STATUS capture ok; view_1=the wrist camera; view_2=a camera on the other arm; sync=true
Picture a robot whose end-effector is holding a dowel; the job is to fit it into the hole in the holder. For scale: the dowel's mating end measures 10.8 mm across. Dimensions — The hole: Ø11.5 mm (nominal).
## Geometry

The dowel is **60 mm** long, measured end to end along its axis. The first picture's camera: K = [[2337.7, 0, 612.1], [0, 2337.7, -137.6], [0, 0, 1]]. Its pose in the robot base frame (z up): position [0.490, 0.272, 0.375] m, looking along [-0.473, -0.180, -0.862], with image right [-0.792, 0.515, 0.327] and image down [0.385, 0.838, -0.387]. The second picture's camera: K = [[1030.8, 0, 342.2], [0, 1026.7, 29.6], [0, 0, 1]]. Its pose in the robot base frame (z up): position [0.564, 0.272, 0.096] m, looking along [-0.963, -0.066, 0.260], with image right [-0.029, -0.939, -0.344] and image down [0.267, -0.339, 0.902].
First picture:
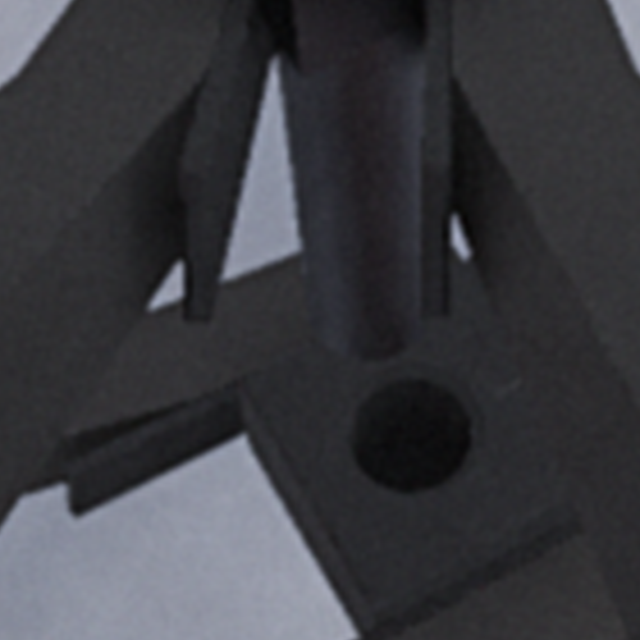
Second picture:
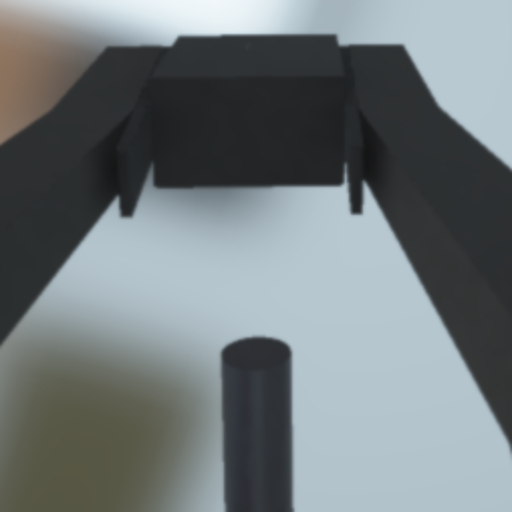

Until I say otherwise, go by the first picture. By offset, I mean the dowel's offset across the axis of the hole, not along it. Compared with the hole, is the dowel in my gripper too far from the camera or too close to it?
It's too close to the camera.
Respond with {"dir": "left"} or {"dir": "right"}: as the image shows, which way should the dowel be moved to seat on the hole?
{"dir": "right"}
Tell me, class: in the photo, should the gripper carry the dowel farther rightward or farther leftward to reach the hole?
It should carry it farther rightward.
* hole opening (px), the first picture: [410, 429]
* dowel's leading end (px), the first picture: [371, 301]
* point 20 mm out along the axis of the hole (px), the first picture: [406, 333]
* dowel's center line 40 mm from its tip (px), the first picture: [351, 37]
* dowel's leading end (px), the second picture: [256, 352]
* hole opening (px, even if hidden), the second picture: [253, 164]
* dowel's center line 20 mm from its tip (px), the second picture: [258, 472]
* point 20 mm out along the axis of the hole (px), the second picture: [255, 289]
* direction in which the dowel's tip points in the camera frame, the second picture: [0.00, -0.99, -0.17]
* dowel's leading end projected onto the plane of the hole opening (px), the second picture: [253, 170]
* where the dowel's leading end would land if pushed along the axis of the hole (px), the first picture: [381, 444]
